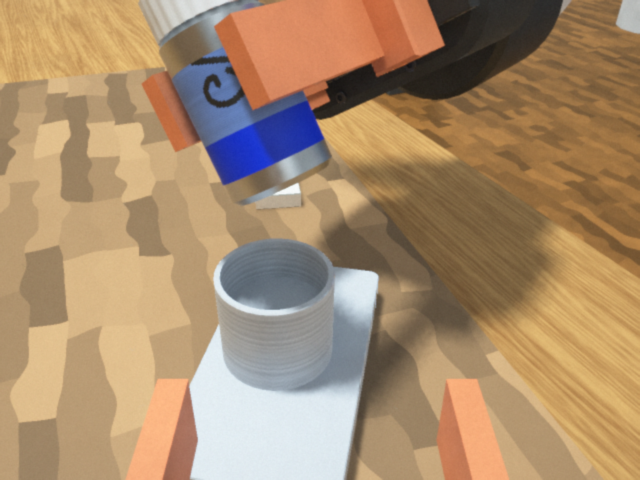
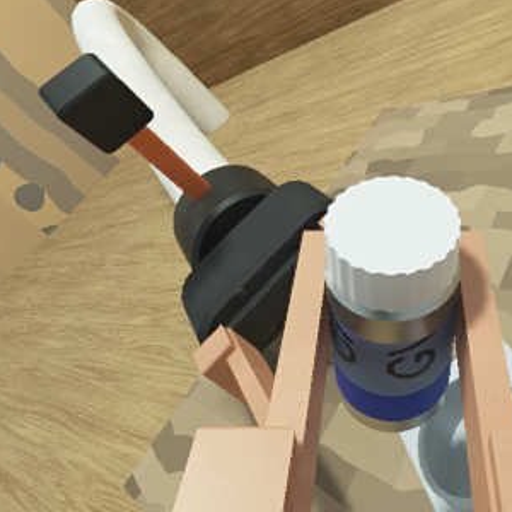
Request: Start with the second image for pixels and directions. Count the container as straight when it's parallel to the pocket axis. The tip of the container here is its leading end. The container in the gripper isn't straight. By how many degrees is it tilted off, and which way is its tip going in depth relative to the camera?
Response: 25°, tip away from the camera

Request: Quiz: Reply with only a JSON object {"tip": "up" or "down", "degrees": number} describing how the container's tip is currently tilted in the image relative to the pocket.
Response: {"tip": "down", "degrees": 24}

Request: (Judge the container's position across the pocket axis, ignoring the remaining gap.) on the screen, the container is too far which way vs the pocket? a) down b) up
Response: a

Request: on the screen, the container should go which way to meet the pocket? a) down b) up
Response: b

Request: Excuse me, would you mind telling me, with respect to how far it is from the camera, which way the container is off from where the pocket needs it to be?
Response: Too far from the camera
